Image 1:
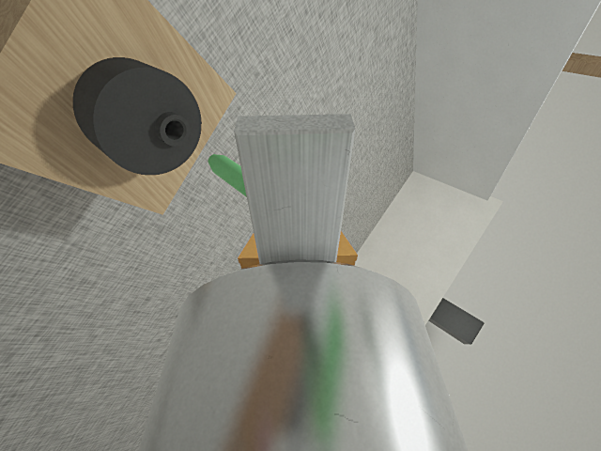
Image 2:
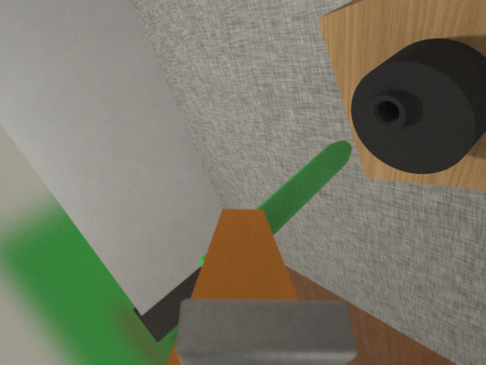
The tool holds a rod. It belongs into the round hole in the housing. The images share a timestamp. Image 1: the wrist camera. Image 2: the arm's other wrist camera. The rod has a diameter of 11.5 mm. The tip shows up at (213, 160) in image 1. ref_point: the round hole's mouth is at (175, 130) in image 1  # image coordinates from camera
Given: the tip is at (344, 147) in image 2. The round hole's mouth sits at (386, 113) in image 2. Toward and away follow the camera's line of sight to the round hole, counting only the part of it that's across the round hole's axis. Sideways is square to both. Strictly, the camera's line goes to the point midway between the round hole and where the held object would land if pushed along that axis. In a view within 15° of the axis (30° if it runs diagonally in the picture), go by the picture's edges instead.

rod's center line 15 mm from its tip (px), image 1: (229, 171)
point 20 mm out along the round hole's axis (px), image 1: (193, 141)
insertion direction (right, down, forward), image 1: [-0.74, -0.47, 0.48]
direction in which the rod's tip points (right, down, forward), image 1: [-0.71, -0.51, 0.49]
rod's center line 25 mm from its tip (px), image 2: (312, 177)
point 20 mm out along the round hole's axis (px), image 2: (364, 131)
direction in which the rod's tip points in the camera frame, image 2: [0.69, -0.55, 0.47]
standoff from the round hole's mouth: 40.2 mm
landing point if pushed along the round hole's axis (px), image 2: (391, 107)
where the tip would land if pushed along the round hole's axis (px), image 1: (176, 137)
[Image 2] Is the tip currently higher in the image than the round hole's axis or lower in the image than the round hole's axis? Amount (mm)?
higher, 0.4 mm
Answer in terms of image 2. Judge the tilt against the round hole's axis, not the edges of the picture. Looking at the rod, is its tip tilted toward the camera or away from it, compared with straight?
away
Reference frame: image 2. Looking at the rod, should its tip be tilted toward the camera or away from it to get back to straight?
toward
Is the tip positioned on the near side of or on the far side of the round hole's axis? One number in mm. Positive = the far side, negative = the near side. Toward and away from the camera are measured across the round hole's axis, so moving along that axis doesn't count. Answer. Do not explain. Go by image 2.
-4.3
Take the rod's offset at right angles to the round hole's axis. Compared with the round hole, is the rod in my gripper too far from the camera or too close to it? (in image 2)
It's too close to the camera.
